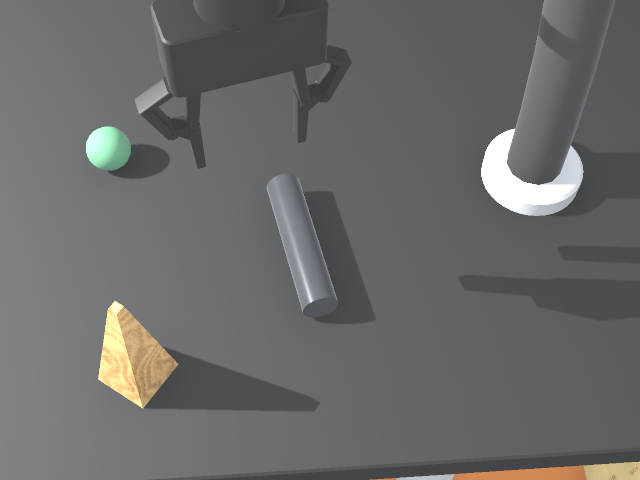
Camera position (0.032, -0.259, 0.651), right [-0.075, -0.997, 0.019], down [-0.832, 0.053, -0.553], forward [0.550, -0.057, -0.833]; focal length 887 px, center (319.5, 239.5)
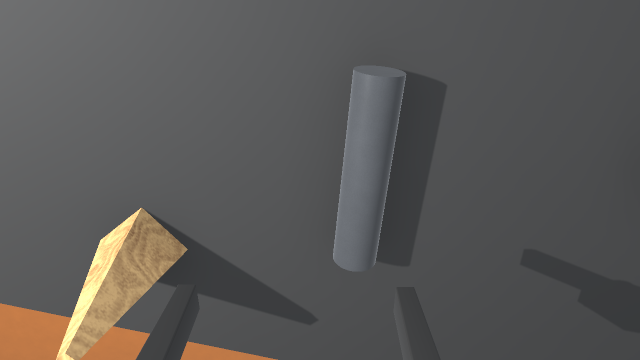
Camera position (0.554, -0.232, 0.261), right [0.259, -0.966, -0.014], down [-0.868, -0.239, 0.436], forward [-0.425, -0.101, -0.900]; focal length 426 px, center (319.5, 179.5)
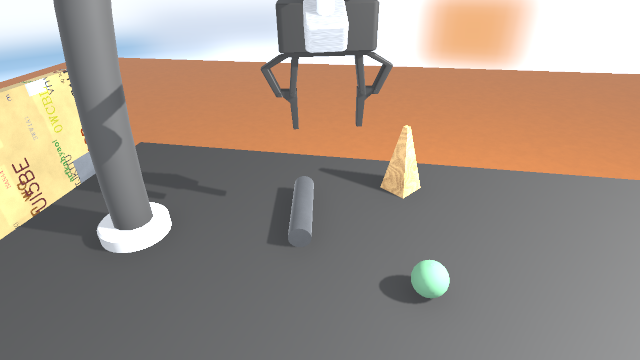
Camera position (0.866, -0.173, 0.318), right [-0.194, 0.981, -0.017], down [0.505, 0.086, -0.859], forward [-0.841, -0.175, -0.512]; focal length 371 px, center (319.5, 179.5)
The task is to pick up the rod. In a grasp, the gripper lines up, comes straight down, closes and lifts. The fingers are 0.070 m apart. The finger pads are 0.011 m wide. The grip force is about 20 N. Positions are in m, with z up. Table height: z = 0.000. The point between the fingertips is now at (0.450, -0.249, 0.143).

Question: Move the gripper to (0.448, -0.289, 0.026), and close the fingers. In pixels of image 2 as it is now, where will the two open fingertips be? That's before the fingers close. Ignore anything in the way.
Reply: (313, 184) and (427, 185)

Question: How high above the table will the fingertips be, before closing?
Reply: 0.026 m

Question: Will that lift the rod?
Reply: No

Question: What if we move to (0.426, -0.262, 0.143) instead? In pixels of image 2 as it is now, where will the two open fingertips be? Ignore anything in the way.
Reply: (224, 353) and (406, 355)

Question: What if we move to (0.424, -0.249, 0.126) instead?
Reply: (200, 316) and (367, 318)

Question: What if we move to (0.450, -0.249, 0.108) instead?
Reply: (219, 242) and (383, 244)
